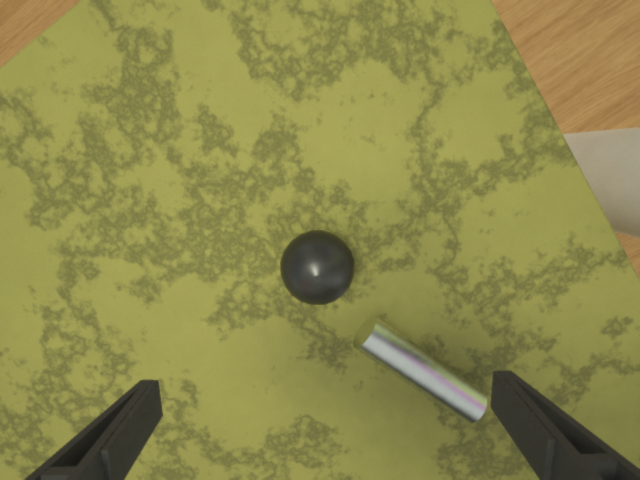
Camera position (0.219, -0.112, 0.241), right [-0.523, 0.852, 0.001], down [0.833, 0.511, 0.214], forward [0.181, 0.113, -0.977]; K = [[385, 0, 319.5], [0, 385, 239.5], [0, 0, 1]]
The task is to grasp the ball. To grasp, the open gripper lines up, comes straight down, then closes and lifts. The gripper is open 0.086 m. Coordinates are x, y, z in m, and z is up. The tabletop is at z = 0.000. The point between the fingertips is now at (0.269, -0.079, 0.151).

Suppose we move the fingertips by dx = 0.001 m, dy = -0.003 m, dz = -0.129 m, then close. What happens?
It's held firmly, and lifts cleanly.

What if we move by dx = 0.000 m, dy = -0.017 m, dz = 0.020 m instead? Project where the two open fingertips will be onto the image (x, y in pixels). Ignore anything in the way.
(49, 419) and (468, 408)

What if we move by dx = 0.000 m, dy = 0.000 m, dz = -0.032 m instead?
(198, 339) and (450, 333)
